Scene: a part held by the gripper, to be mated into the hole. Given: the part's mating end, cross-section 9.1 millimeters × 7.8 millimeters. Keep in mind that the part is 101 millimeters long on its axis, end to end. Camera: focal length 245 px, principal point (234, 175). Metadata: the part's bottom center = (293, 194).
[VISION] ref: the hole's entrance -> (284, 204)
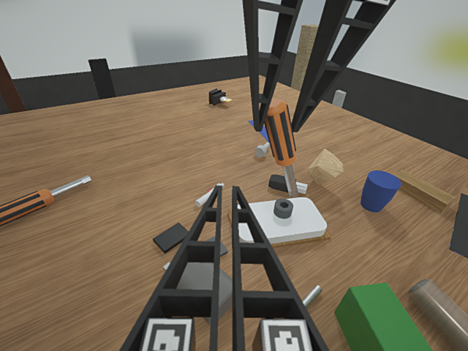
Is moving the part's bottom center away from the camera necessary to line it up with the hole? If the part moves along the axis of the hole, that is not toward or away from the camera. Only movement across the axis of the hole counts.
Yes

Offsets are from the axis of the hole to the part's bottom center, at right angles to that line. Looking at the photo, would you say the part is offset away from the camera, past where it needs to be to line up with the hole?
No

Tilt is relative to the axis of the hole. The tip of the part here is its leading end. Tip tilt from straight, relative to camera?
11.1° away from the camera.

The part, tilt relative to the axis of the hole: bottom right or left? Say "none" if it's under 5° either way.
Right

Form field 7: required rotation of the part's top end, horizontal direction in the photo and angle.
Right, 17.4°

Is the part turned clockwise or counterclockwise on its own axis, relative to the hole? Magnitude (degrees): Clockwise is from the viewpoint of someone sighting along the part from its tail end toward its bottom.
Can't tell exactly from this view: somewhere between 25.0° clockwise and 16.0° counterclockwise. A closer look or another angle would help.

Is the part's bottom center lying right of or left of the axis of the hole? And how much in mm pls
Right, 7.4 mm

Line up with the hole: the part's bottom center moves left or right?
Left

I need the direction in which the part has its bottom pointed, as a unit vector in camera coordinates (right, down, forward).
[0.31, 0.71, 0.64]

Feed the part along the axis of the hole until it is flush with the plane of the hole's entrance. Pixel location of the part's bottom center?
(289, 211)

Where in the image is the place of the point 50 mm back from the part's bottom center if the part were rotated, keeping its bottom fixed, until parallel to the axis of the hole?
(304, 151)

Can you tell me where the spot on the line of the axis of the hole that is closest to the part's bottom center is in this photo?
(287, 187)
